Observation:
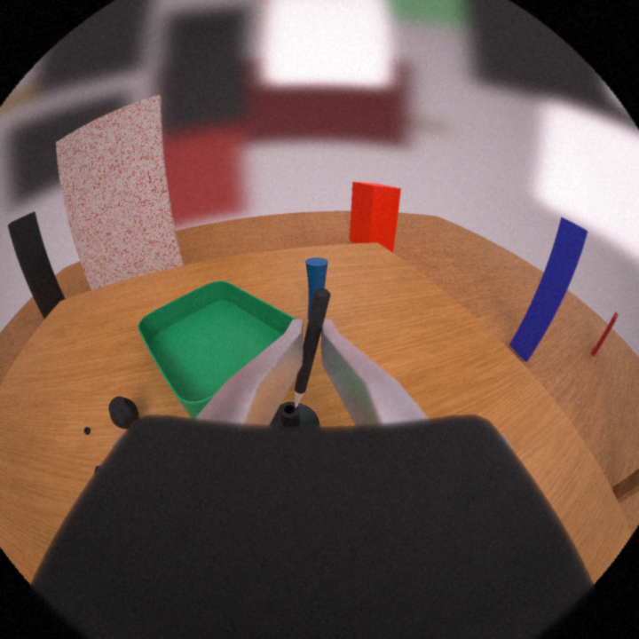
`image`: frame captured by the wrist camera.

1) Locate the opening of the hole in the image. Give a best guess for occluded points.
[289, 409]

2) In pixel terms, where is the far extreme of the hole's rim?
[288, 404]

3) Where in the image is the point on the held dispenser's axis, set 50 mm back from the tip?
[306, 360]

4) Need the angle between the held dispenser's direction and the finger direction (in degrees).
72 degrees

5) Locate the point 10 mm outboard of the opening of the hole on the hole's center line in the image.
[288, 402]

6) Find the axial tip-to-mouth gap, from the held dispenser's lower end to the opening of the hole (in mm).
4 mm

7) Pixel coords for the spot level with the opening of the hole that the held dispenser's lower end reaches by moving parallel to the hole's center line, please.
[296, 409]

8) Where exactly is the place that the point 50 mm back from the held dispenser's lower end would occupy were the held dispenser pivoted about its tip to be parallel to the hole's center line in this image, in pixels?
[291, 359]

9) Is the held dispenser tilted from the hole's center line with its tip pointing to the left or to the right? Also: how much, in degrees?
Left, 10 degrees

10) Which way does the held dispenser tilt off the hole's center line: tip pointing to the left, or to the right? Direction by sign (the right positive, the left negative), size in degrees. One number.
-10
